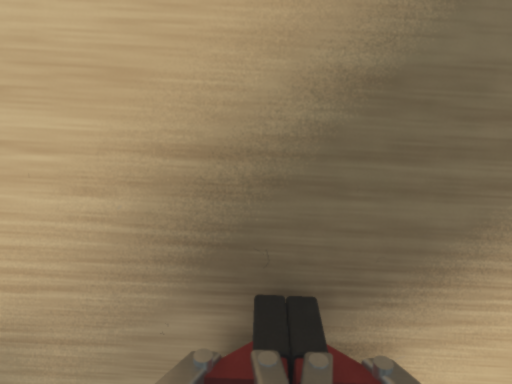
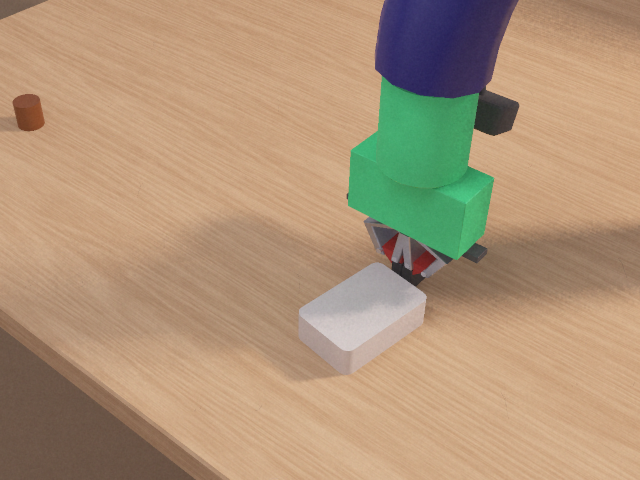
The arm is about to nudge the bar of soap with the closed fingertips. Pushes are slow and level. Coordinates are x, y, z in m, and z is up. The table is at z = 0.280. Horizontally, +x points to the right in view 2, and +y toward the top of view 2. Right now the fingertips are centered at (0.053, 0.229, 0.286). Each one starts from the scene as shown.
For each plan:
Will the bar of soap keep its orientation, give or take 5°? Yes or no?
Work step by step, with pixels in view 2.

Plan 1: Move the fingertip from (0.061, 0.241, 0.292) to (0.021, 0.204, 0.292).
Center of mass: (362, 316)
Path: (418, 263) to (370, 294)
Looking along the push, its line passes 0.013 m right of the center of mass.
Pushing on the right turns it counterclockwise.
Answer: No

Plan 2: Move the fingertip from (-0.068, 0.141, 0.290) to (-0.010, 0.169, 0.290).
Center of mass: (362, 316)
Path: (249, 356) to (330, 329)
The line of the push goes through the center of mass.
That leaves almost no lever to turn it.
Answer: Yes
